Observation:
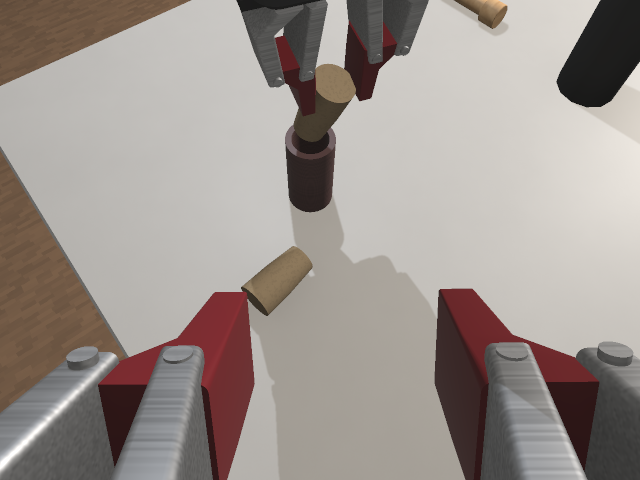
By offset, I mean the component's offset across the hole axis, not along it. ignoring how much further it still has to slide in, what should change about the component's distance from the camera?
make it farther
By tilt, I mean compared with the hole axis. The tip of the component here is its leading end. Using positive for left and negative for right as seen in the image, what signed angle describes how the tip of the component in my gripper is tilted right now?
18°
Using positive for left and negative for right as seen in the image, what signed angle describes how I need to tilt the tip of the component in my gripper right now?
-18°
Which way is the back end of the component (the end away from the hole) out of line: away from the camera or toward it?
Toward it
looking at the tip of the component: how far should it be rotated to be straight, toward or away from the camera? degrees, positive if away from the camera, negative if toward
-7°
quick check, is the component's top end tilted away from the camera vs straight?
no
